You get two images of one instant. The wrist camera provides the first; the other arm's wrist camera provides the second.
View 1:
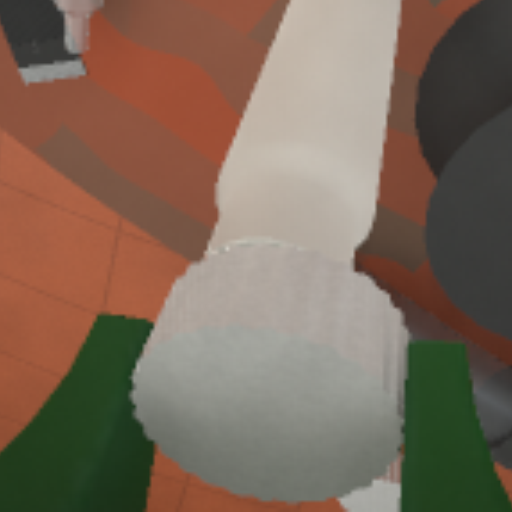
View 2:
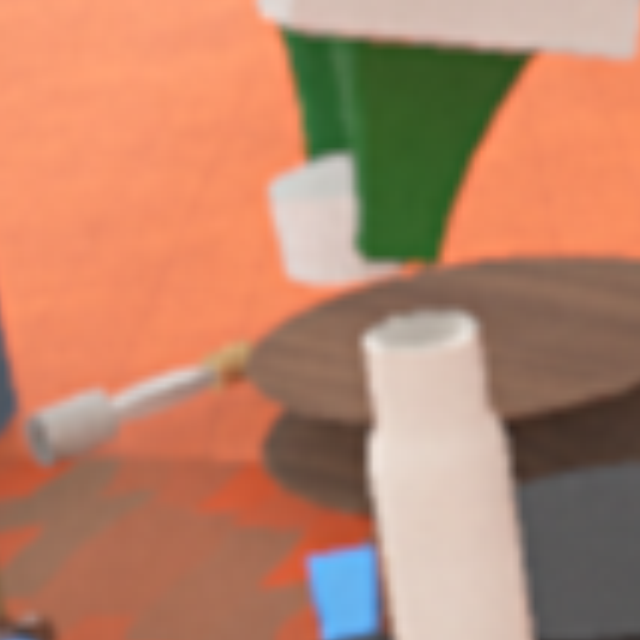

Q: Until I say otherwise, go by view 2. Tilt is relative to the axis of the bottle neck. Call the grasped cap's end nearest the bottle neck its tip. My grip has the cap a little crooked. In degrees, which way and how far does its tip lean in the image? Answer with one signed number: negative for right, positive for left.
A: -4°
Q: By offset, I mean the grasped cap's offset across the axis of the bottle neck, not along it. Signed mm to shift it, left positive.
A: -6 mm
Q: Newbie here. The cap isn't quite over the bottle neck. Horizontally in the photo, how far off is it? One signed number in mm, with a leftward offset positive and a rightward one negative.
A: +6 mm
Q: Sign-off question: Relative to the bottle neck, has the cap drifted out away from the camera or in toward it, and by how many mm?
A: Out away from the camera, 2 mm
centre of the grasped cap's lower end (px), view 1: (285, 337)
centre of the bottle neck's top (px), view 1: (271, 294)
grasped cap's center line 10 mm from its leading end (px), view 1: (267, 410)
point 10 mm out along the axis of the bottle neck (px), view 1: (254, 360)
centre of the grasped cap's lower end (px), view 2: (368, 254)
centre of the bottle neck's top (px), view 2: (421, 331)
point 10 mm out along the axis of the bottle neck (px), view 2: (411, 261)
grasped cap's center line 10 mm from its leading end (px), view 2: (352, 184)
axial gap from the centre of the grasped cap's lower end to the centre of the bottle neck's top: 11 mm
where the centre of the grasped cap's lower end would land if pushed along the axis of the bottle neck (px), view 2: (379, 331)
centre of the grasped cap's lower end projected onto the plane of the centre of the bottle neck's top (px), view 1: (302, 263)
